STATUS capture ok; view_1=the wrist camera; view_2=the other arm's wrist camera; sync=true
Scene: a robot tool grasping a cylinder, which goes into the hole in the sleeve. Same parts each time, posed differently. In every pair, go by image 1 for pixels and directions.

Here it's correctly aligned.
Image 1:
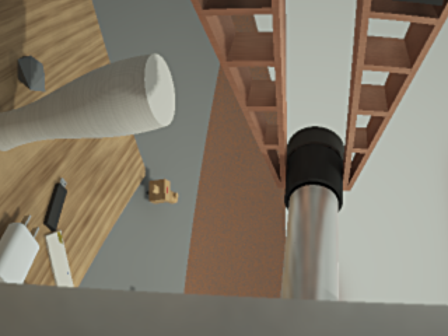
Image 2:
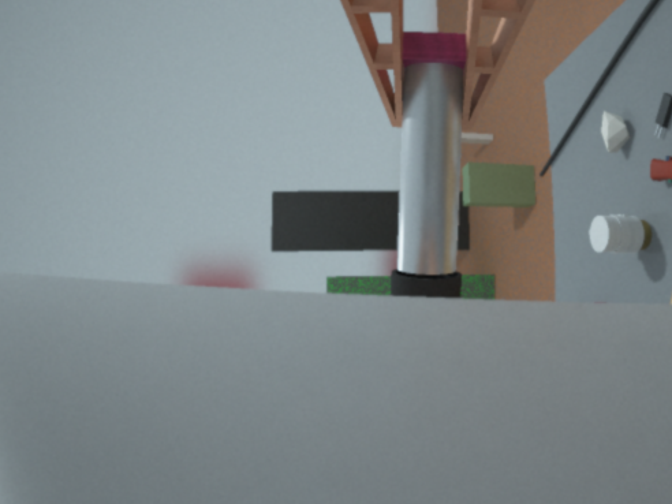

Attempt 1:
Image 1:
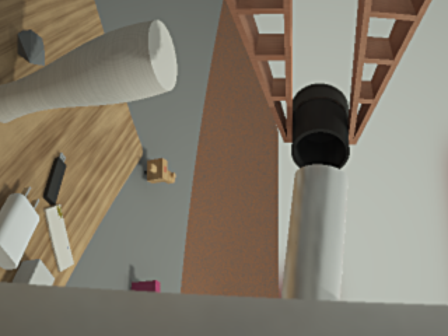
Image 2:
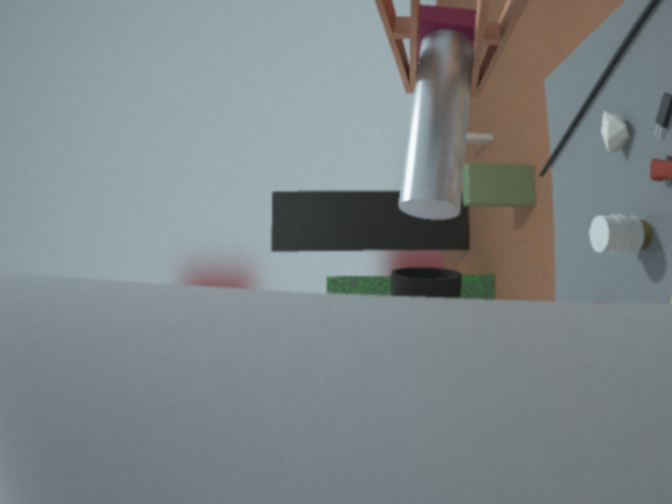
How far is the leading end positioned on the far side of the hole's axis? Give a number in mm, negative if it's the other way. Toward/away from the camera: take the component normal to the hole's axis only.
-5.6

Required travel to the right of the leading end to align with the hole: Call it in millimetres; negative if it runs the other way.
-0.2
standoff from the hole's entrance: 24.9 mm

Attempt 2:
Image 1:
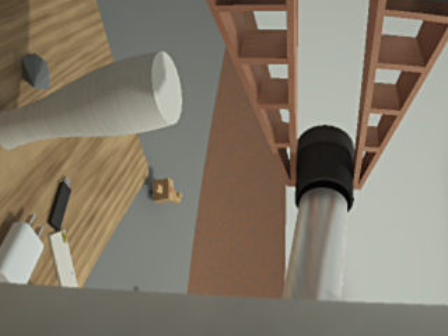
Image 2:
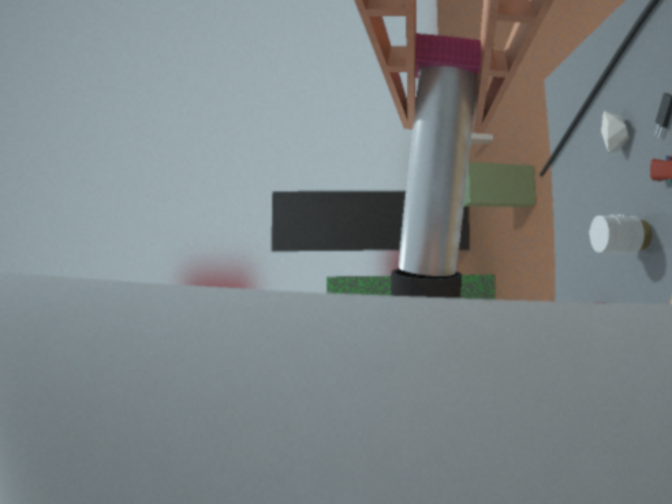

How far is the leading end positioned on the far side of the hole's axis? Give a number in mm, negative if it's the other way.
+3.1

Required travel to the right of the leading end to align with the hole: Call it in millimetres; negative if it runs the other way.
+0.3
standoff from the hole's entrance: 1.0 mm

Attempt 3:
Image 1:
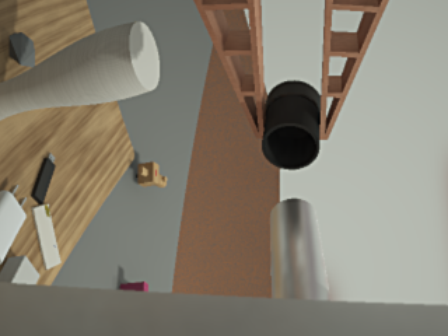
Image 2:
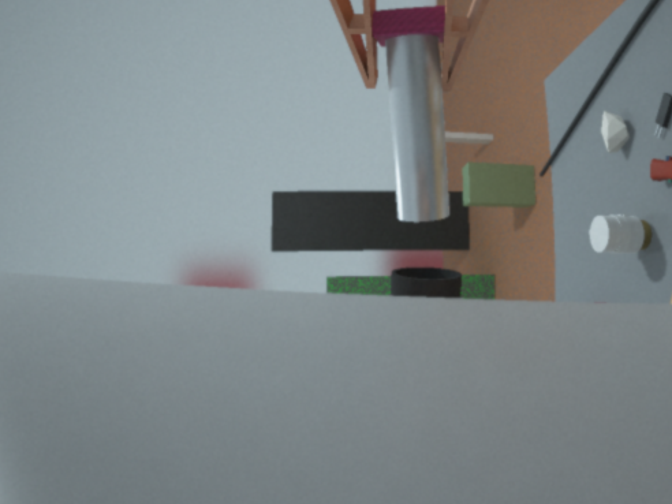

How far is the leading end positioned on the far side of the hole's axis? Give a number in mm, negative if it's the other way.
+26.8

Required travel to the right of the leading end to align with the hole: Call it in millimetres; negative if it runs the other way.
-3.7
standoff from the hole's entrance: 20.8 mm

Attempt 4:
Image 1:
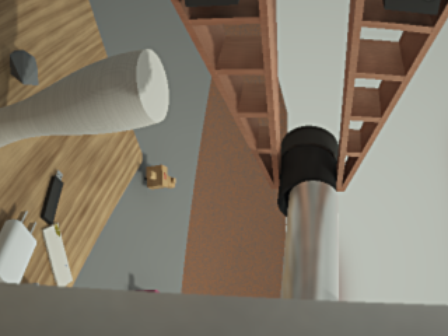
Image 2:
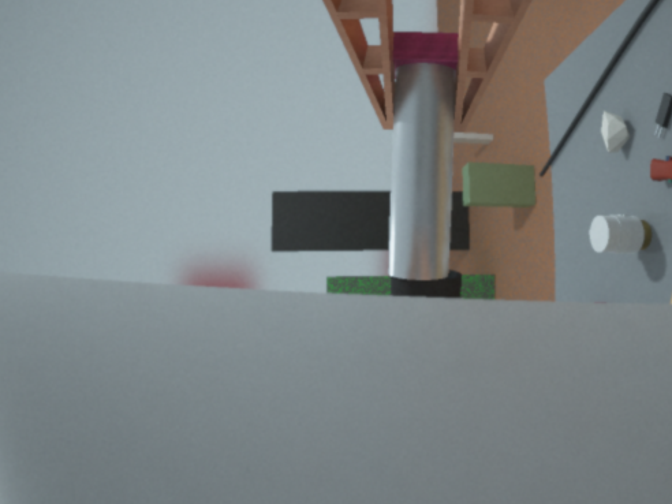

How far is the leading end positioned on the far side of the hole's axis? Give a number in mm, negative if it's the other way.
-3.9

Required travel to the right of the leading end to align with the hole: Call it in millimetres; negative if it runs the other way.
-3.0
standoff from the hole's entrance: 0.2 mm

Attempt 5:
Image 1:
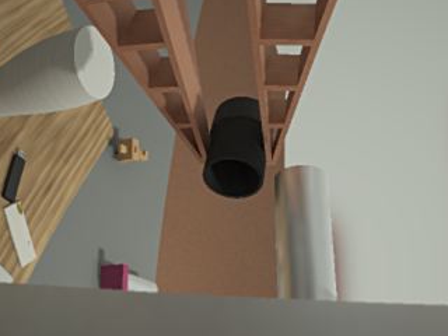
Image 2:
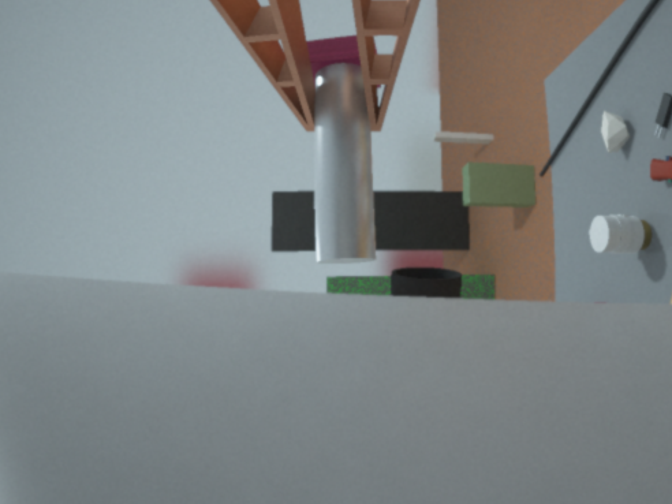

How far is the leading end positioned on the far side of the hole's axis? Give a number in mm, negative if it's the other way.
-10.3

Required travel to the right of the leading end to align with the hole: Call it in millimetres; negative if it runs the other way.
-29.4
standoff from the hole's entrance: 4.5 mm
